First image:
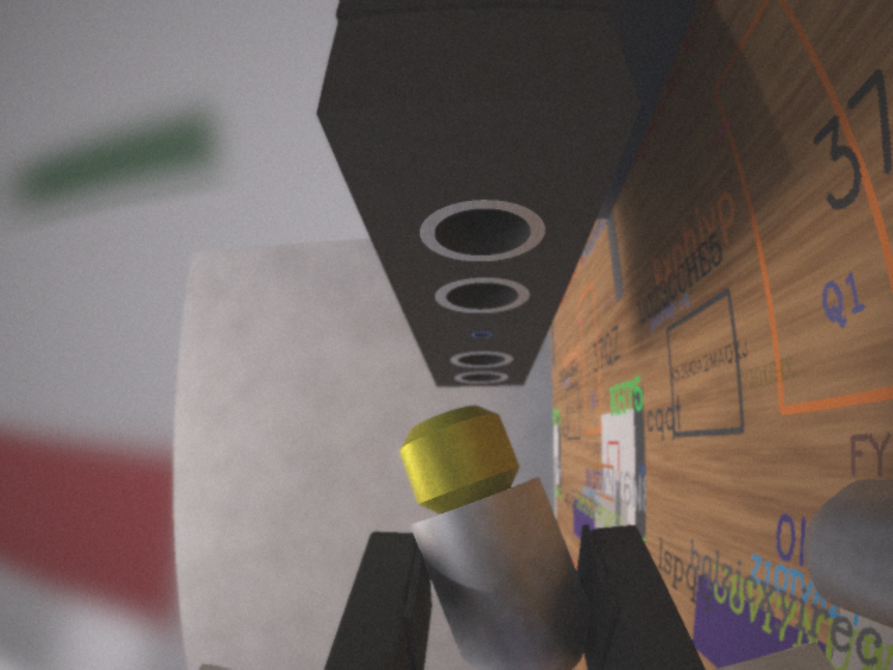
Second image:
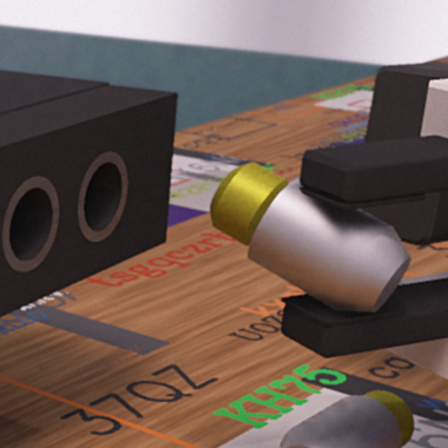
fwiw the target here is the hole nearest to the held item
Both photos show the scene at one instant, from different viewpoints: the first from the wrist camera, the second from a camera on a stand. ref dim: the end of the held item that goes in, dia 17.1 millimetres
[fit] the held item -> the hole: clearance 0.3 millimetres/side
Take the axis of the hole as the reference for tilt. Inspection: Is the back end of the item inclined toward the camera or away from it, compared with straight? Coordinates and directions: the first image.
The back end is inclined 3° toward the camera.
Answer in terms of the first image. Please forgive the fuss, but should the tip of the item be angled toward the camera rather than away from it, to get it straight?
Yes
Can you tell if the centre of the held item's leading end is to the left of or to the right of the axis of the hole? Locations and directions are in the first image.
Left
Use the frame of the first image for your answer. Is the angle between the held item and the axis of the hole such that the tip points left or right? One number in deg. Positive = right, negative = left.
-20
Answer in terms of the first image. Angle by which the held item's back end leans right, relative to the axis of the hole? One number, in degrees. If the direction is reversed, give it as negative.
20
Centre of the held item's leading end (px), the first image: (444, 419)
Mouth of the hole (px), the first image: (482, 233)
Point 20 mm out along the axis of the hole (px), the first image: (486, 339)
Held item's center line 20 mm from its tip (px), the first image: (488, 536)
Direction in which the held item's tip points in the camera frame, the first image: [-0.34, -0.88, 0.33]
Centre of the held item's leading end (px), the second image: (225, 190)
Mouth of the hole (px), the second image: (103, 197)
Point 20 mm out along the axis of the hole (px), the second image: (172, 209)
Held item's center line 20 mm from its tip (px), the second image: (298, 231)
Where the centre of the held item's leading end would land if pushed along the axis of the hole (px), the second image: (104, 170)
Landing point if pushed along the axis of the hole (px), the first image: (444, 235)
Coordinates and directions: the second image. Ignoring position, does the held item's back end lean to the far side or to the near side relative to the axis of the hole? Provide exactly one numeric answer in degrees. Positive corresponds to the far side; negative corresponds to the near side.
8
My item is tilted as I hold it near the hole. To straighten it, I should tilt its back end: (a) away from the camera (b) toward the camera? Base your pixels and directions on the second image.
b
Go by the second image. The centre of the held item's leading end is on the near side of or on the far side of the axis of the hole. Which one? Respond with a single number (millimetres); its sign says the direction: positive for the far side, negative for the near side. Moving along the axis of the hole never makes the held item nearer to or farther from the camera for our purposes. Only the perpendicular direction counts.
-2
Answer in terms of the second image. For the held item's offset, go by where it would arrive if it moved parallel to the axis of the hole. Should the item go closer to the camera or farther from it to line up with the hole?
Farther
